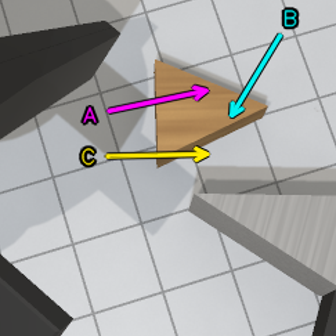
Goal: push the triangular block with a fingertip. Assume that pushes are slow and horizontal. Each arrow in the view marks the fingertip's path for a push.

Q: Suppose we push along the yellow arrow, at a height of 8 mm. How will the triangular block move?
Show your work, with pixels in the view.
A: The push goes from (107, 156) to (207, 154).
In the view, it goes mostly right.
The center of mass is at (192, 113).
The push's line passes below the center of mass.
Pushing right, below the center of mass, turns it counterclockwise.
Answer: It slides, and turns counterclockwise by about 50° (seen from above).
